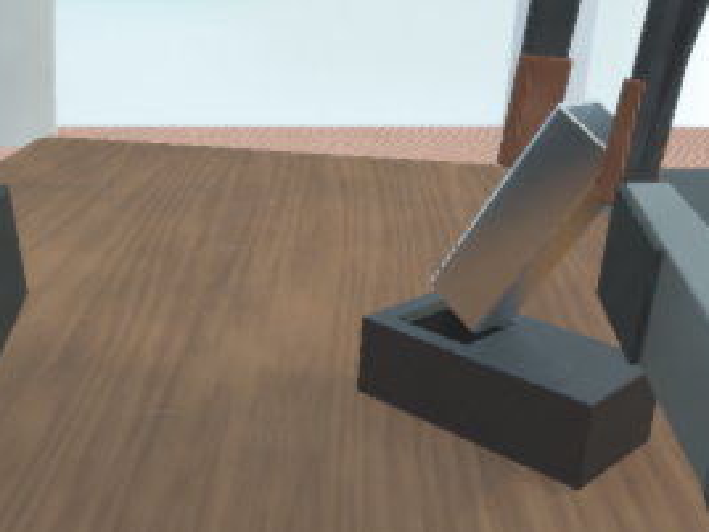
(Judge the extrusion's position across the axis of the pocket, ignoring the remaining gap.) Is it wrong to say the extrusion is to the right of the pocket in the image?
No

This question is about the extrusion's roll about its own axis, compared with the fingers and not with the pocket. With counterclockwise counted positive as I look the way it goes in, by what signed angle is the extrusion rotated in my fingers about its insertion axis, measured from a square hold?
15°

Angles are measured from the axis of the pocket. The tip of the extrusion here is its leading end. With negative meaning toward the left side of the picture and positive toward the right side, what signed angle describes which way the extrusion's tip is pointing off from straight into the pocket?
-25°

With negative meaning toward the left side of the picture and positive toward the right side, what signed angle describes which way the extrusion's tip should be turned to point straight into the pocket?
+25°

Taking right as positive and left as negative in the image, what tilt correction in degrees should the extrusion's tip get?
25°

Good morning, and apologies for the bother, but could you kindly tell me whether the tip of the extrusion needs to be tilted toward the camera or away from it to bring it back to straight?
Toward

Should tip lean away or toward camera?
toward
